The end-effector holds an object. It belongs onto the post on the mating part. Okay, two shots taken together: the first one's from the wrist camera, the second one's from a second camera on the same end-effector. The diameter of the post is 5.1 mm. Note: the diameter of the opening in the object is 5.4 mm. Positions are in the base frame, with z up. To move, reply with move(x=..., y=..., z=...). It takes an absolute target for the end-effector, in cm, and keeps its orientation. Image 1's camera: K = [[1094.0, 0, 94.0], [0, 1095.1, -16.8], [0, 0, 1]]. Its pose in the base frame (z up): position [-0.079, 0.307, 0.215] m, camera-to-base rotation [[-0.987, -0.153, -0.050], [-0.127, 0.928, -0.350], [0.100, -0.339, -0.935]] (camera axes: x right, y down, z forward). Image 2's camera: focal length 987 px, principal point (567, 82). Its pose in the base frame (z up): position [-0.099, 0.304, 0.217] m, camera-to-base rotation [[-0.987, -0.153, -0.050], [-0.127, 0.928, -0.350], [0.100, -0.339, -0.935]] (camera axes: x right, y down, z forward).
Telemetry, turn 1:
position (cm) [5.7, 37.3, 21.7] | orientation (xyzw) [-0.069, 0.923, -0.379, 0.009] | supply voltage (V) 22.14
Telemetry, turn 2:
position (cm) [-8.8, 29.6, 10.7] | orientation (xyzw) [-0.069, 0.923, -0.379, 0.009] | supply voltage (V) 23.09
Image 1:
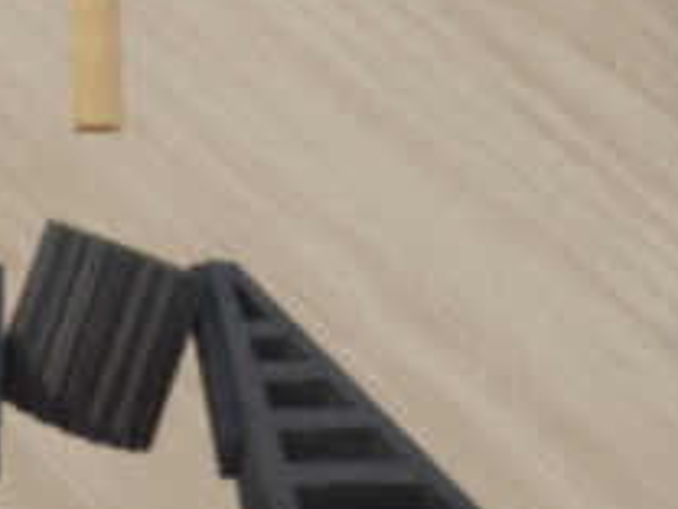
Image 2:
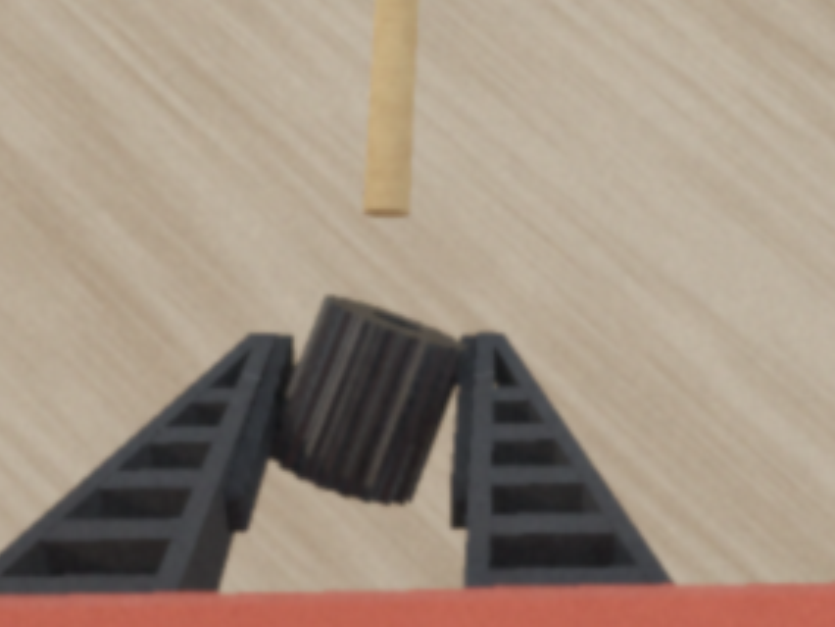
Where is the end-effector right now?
[-8.8, 29.6, 10.7]
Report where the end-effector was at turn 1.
[5.7, 37.3, 21.7]
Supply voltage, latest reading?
23.09 V
